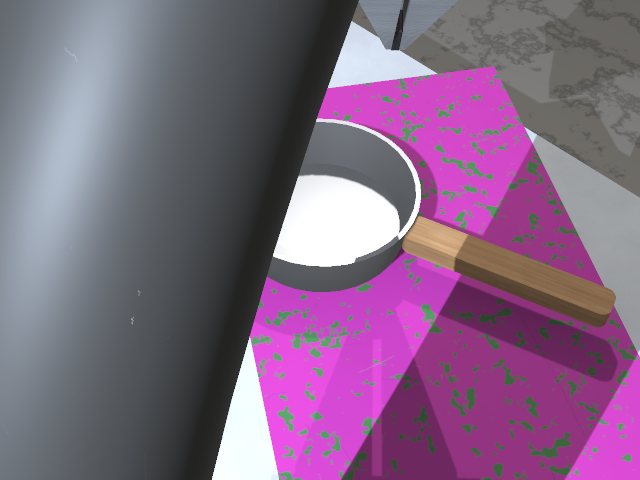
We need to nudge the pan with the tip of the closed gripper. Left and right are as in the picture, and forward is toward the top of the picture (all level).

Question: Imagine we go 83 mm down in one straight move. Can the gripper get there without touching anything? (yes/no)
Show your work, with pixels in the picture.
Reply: Path of the gripper's tip: (394, 39) to (384, 135)
Height above the table: 137 mm to 54 mm
Nothing is in the way.
Answer: yes
